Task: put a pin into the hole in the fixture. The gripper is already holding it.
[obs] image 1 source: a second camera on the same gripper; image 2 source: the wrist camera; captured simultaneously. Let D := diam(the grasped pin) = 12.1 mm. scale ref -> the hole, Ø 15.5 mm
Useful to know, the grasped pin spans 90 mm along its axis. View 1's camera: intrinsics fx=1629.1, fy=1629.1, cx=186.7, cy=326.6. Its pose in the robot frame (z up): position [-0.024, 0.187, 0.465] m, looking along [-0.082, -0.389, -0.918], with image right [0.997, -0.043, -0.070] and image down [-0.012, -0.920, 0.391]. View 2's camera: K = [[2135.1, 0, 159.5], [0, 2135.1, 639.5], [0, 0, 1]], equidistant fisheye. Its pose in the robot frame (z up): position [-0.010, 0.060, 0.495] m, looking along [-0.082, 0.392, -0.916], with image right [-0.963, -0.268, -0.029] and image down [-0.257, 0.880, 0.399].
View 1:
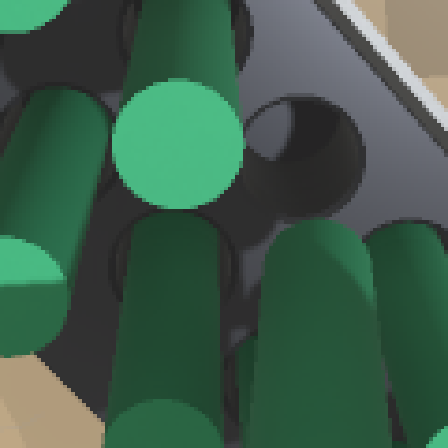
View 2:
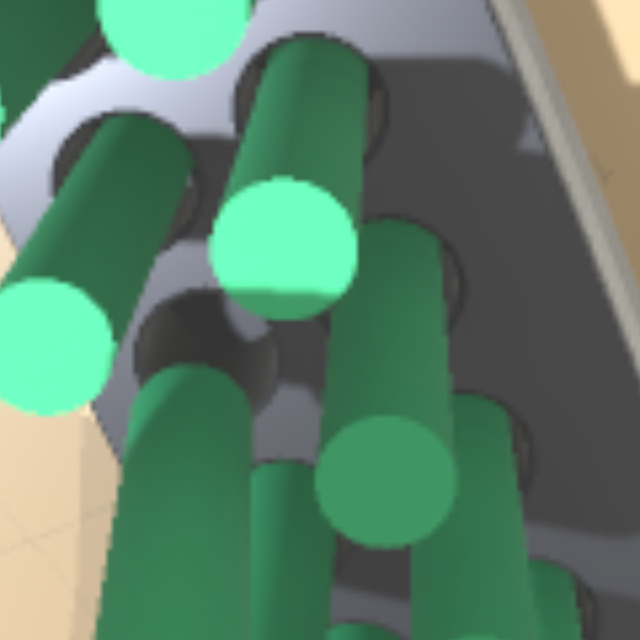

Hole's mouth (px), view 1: (299, 160)
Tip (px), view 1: (317, 271)
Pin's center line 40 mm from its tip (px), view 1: (319, 411)
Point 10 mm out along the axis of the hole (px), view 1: (303, 180)
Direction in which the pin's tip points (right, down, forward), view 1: [0.07, -0.34, 0.94]
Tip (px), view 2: (191, 422)
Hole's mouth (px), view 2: (208, 359)
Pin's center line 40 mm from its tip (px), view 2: (175, 597)
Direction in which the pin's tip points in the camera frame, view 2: [0.04, -0.45, 0.89]
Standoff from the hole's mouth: 33 mm
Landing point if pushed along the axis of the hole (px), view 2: (217, 324)
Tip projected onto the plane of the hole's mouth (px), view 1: (300, 192)

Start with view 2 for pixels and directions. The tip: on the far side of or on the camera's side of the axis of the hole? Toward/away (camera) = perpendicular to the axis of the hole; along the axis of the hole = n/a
Camera's side

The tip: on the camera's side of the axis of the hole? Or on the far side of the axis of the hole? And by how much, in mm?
Camera's side, 4 mm

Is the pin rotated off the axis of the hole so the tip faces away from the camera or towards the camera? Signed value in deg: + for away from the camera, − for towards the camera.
-0.1
